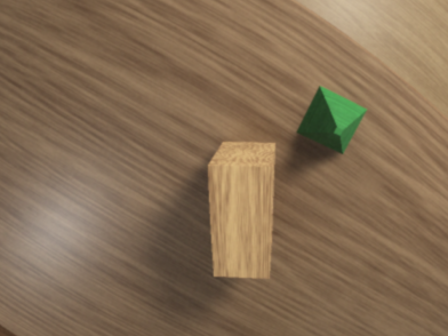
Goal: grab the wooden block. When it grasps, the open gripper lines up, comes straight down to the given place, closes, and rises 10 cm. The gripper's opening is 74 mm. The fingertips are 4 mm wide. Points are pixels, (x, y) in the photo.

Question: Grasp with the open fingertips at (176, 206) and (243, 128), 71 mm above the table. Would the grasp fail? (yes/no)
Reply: yes
